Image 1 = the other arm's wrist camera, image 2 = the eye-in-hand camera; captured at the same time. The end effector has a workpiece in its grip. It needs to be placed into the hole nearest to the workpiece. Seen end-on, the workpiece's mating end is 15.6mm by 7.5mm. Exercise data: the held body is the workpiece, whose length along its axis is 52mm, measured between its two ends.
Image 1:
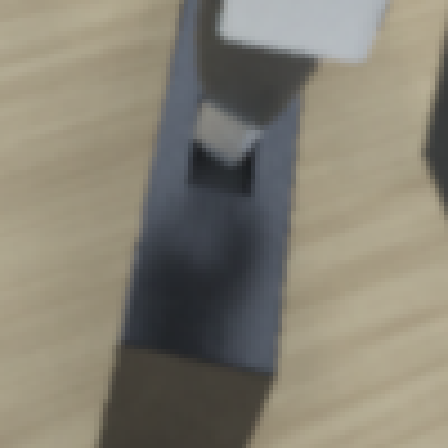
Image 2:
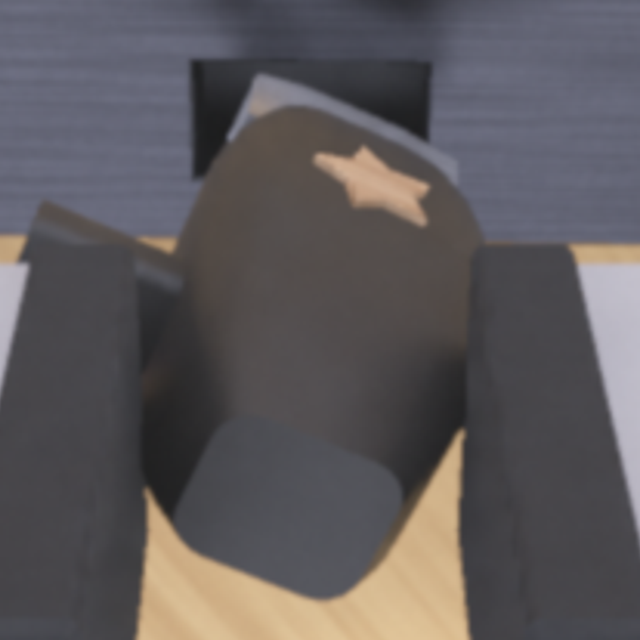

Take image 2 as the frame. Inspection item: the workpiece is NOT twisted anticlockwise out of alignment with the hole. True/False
True
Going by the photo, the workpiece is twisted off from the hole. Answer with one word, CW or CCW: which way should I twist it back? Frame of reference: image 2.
CCW
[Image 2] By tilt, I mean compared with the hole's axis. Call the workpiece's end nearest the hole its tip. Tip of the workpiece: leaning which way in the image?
Right
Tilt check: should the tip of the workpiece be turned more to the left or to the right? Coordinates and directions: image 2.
left
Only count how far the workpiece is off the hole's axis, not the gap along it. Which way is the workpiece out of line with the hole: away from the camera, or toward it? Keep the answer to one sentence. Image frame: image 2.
It is out of line toward the camera.
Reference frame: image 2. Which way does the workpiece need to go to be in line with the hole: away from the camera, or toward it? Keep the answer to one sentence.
It needs to go away from the camera.
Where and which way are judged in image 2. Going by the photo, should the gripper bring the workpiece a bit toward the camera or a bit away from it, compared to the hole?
A bit away from the camera, 1 mm.
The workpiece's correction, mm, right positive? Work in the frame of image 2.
-2 mm
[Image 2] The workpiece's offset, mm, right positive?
2 mm
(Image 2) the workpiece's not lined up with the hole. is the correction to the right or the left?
to the left
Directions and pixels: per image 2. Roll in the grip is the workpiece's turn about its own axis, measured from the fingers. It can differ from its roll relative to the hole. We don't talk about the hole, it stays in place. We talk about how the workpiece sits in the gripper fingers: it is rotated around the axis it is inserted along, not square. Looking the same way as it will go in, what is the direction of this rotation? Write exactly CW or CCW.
CW
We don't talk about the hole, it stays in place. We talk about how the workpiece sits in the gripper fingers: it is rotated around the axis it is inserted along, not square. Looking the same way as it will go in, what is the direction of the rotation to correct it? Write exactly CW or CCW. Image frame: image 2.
CCW
